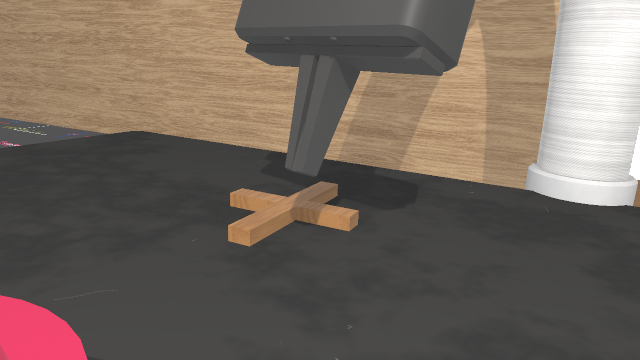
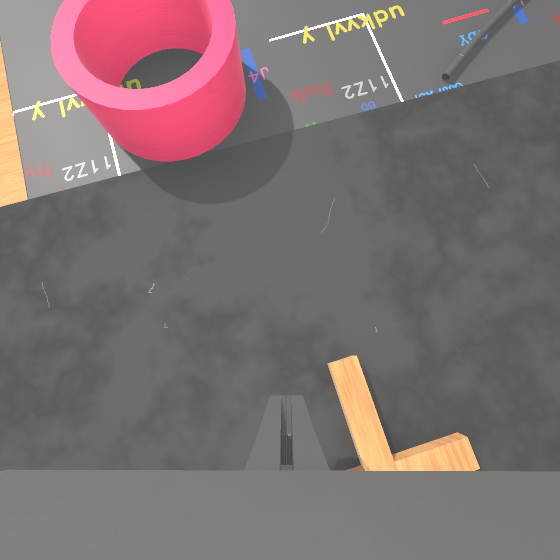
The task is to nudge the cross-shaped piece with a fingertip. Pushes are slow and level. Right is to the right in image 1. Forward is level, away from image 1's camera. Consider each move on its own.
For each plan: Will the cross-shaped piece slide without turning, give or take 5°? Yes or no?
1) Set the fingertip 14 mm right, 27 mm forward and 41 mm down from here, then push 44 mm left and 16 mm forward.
No
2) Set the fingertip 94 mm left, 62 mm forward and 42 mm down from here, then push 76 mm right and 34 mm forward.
No
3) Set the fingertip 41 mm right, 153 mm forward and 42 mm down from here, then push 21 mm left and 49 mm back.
Yes
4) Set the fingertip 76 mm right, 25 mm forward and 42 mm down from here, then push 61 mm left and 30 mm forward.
Yes
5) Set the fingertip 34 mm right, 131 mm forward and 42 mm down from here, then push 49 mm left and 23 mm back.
No
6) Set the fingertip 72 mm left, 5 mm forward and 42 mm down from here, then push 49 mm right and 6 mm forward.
No
